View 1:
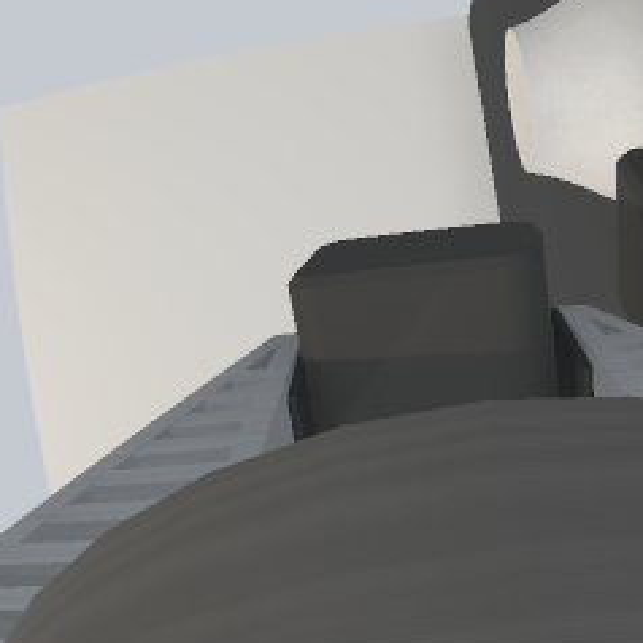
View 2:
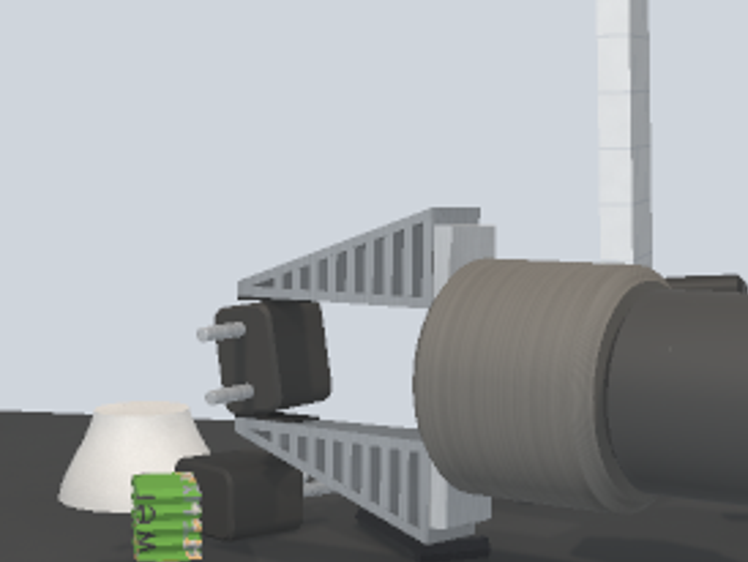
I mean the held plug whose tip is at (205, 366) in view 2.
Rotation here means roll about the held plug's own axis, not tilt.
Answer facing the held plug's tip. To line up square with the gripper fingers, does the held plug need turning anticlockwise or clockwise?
clockwise
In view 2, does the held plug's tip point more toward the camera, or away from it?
toward
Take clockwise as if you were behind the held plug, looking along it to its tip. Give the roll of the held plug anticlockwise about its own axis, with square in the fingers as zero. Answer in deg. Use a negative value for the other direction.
-9
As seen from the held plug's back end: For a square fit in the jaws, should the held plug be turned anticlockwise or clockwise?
anticlockwise
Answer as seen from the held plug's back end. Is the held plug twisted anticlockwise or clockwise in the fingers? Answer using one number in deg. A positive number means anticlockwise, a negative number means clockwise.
-9
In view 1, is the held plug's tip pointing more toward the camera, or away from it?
away
